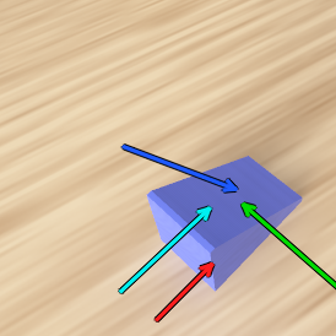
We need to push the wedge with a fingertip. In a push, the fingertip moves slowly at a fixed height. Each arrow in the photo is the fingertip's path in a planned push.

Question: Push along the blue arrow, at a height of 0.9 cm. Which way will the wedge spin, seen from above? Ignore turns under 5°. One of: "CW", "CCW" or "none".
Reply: CW

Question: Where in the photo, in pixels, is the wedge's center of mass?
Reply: (219, 217)

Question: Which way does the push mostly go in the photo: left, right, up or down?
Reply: right

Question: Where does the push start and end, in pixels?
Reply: From (123, 146) to (235, 188)
